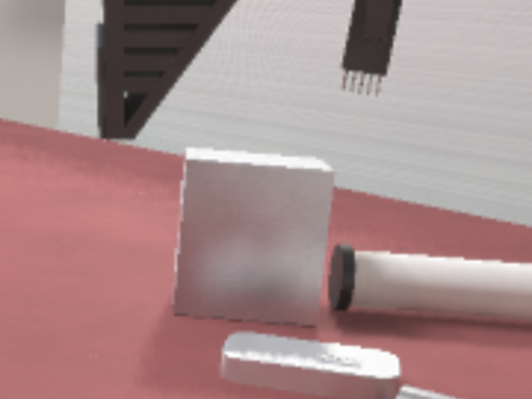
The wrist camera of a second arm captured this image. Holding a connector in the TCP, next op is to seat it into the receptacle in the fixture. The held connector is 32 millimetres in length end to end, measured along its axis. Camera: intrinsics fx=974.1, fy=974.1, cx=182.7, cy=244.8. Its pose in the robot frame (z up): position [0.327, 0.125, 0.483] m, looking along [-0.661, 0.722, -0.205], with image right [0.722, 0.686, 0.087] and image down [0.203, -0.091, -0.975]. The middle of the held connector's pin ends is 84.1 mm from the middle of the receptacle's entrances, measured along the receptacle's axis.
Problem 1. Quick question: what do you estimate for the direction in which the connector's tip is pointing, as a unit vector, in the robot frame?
[-0.08, -0.03, -1.00]

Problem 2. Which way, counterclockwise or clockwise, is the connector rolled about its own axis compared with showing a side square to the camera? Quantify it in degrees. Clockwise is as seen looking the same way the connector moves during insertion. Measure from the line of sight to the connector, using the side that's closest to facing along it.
Unclear from this view: somewhere between 14.0° clockwise and 23.0° counterclockwise. I'd look again from closer, or from another side.

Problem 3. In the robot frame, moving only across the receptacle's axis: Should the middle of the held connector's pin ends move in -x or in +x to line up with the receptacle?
+x

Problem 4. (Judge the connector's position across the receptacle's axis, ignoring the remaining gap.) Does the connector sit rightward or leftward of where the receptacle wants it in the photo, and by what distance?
Leftward, 4 mm

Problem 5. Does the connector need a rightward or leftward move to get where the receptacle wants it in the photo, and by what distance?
Rightward, 4 mm

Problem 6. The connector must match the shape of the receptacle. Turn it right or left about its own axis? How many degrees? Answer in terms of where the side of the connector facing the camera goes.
Hard to tell from this view: probably between 14.0° left and 24.0° right. A closer look or another angle would help.

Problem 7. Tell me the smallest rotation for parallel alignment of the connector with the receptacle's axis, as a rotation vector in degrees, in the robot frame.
[2, -4, 0]

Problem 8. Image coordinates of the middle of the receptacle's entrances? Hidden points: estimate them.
[339, 359]

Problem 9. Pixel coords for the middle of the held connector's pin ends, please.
[359, 93]

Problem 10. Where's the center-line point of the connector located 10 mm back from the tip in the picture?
[366, 60]

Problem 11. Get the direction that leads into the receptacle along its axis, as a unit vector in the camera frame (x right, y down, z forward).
[-0.09, 0.97, 0.20]

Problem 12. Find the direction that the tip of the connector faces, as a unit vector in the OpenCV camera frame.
[-0.16, 0.96, 0.23]

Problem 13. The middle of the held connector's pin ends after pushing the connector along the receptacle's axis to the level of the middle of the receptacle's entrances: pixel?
[326, 357]

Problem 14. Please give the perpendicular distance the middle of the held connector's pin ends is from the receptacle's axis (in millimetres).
4 mm
